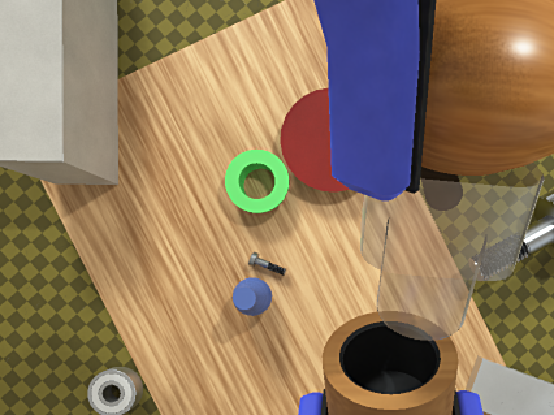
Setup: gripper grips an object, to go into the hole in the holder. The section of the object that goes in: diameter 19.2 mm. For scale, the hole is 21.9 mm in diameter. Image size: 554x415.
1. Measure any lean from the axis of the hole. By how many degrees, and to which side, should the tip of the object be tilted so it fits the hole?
6.9° to the right
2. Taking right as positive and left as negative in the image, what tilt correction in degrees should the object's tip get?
6.9°
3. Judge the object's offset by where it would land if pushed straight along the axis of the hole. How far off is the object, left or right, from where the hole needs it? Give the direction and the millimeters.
6.5 mm right
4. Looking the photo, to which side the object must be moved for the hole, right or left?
Left
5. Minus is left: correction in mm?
-6.5 mm
